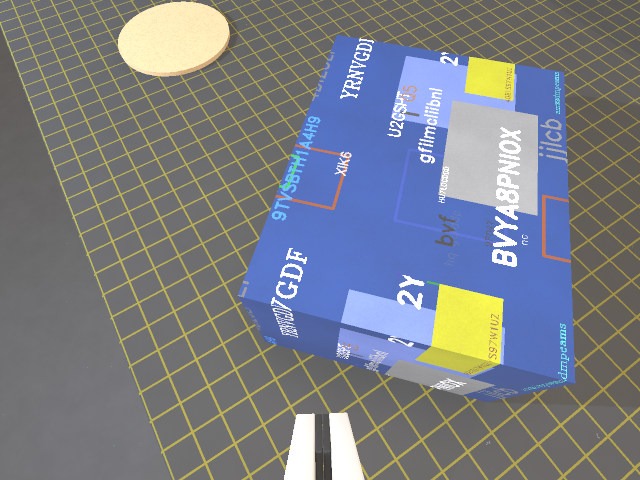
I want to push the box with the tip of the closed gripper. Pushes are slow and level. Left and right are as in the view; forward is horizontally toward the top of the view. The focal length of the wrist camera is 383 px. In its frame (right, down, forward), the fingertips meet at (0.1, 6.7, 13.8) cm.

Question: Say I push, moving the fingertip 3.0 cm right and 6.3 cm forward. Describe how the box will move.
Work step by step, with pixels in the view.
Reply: The push goes from (322, 426) to (389, 264).
In the view, it goes mostly up.
The center of mass is at (409, 211). Projected to the push's height, it's at (424, 173).
The push's line passes through the center of mass.
Pushing up, through the center of mass, slides it with almost no turn.
Answer: It slides along with almost no turn.
